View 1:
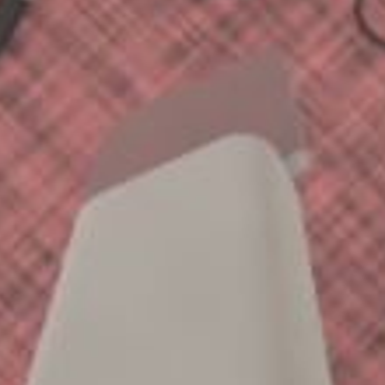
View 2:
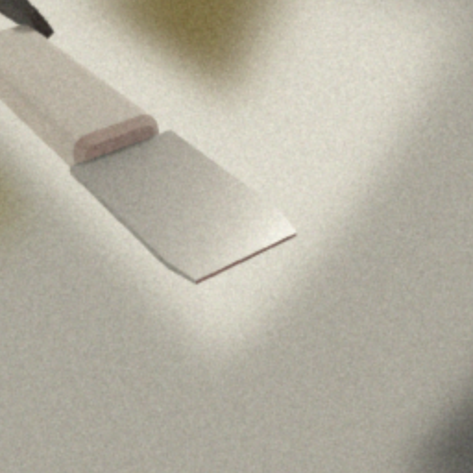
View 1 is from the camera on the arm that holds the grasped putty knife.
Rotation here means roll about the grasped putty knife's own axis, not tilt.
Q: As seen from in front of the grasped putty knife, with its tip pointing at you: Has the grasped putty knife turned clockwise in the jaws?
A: Yes
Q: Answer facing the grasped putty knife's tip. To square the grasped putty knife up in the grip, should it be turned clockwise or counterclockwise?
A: Counterclockwise
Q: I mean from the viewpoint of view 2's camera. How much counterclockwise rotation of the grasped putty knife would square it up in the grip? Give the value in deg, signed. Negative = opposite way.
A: 25
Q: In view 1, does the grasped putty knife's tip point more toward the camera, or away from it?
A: Away
